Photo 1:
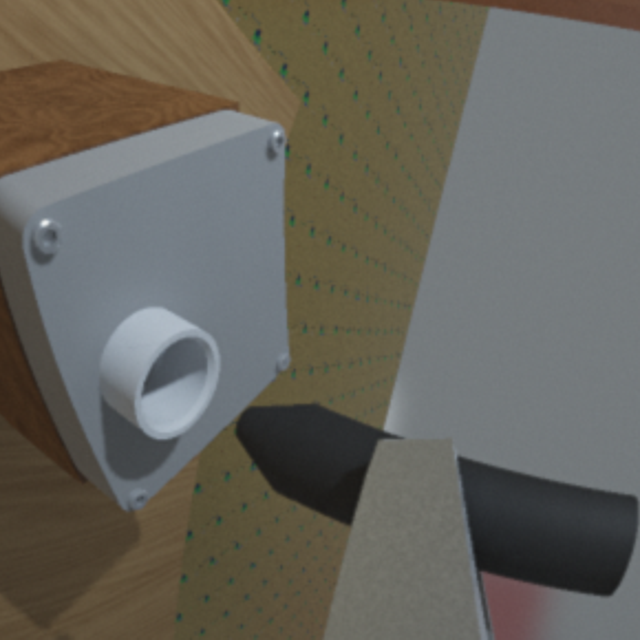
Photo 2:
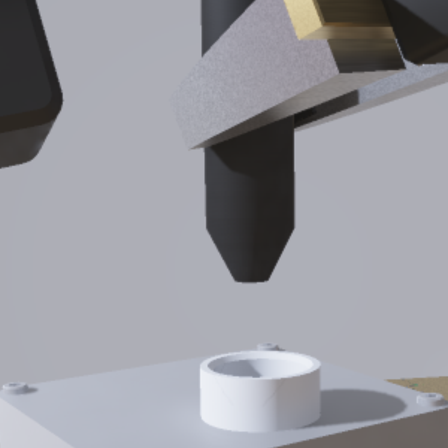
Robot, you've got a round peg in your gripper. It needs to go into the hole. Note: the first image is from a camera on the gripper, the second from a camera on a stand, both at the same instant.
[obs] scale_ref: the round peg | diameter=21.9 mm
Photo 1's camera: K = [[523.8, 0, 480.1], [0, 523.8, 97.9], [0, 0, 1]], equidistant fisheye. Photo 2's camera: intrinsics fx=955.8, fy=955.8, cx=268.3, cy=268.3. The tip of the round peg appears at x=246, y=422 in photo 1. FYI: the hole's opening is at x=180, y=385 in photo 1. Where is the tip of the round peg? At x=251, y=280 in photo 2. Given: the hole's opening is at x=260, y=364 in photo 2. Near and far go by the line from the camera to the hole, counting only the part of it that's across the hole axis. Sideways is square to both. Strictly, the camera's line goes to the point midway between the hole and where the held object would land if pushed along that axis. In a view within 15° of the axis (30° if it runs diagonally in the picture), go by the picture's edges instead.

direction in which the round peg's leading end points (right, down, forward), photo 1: [-0.95, -0.19, 0.23]
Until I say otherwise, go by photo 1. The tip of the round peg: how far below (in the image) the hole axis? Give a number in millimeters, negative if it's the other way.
-0.3
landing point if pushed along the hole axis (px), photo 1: x=173, y=379
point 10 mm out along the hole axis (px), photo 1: x=211, y=404
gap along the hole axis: 22.0 mm
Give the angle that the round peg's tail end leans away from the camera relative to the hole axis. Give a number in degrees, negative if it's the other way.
1
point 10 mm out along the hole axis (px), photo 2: x=259, y=325
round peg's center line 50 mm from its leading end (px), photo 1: x=471, y=514
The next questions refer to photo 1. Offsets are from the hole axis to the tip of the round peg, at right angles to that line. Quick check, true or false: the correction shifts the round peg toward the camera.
False
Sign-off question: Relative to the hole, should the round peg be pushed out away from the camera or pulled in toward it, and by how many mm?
Out away from the camera, 3.7 mm
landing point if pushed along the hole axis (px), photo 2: x=253, y=367
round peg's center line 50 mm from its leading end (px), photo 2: x=247, y=74
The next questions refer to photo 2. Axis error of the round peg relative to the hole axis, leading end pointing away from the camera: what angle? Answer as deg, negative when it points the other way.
-1
